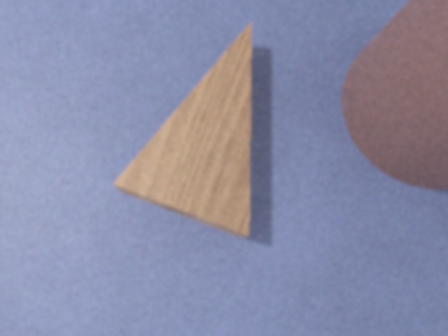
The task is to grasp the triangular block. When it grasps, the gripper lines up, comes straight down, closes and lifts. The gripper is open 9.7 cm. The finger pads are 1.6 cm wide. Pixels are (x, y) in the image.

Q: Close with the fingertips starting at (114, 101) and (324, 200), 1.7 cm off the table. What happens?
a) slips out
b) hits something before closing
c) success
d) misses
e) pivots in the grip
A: c
